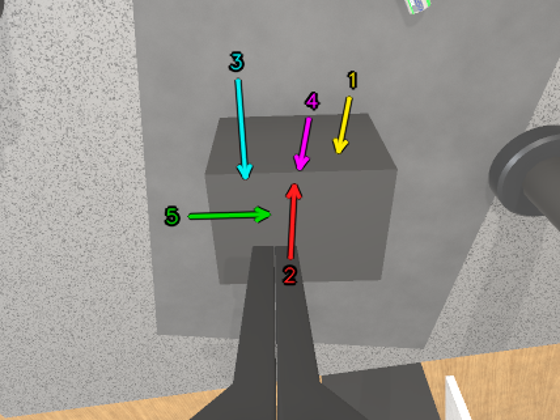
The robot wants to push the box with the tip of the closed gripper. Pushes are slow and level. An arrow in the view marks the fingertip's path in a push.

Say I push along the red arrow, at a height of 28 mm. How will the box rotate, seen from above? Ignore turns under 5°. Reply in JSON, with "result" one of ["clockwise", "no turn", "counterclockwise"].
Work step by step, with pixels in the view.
The push goes from [290, 257] to [294, 186].
In the view, it goes mostly up.
The center of mass is at [296, 195]. Projected to the push's height, it's at [295, 183].
The push's line passes through the center of mass.
Pushing up, through the center of mass, slides it with almost no turn.
Answer: {"result": "no turn"}
